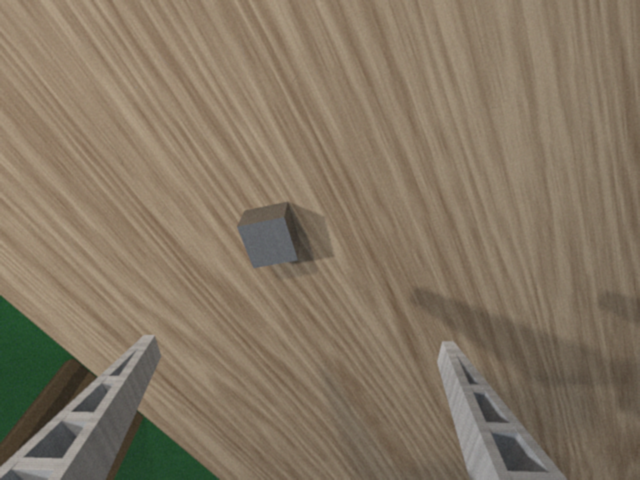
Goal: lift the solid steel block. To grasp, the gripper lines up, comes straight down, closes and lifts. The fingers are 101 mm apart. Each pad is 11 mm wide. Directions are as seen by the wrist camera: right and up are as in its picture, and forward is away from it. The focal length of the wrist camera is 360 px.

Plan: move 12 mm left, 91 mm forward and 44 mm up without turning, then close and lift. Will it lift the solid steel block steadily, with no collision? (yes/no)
yes

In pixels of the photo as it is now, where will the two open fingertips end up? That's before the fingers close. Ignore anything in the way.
(205, 230) and (370, 232)

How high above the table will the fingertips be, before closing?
7 mm
